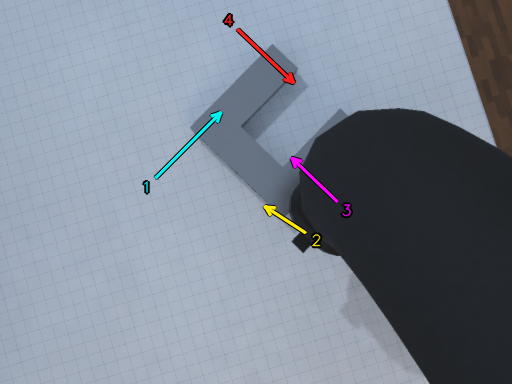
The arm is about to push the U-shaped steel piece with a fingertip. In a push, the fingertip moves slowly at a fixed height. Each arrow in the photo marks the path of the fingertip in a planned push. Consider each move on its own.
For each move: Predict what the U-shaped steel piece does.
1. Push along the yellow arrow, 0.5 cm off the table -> It slides, and turns clockwise by about 10° (seen from above).
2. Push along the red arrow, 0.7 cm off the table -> It slides, and turns clockwise by about 20° (seen from above).
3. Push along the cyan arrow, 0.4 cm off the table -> It slides, and turns clockwise by about 20° (seen from above).
